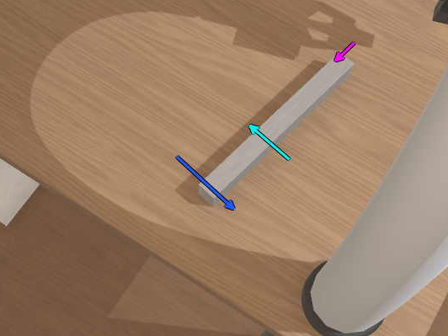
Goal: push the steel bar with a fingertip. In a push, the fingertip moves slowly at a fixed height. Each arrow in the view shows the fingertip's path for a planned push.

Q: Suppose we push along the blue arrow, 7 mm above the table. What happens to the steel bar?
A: It slides, and turns counterclockwise by about 20° (seen from above).
